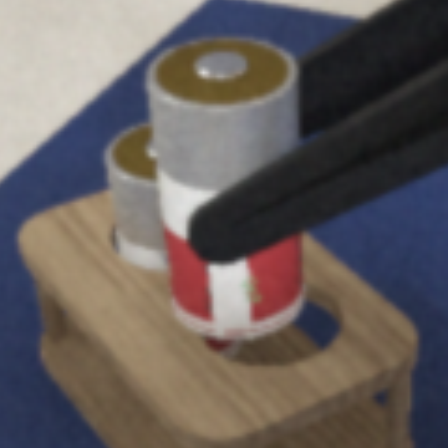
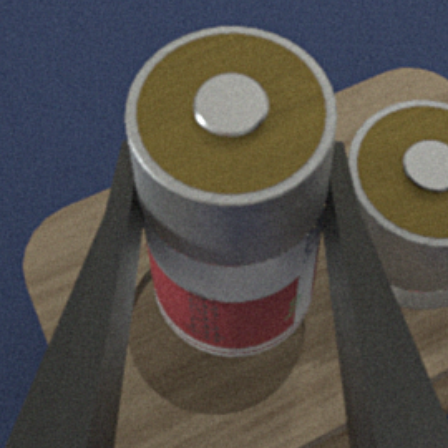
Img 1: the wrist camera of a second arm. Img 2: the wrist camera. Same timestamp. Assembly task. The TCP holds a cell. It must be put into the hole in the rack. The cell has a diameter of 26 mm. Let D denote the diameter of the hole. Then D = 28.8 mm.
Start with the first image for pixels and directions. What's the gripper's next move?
Move the cell 6.1 mm right and 2.6 mm closer to the camera. Then slide it straight in.
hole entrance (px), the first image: (270, 319)
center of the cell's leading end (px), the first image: (238, 297)
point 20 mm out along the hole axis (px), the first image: (266, 236)
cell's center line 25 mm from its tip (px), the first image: (230, 191)
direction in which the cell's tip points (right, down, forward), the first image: [-0.02, 0.78, 0.63]
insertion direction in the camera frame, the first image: [-0.02, 0.78, 0.62]
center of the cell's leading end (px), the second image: (233, 276)
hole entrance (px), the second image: (215, 322)
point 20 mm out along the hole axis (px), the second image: (213, 270)
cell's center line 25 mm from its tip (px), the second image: (232, 204)
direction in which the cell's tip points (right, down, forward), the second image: [0.02, 0.64, 0.77]
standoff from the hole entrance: 3.9 mm
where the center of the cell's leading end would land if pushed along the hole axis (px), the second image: (233, 286)
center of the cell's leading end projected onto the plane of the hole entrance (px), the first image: (239, 313)
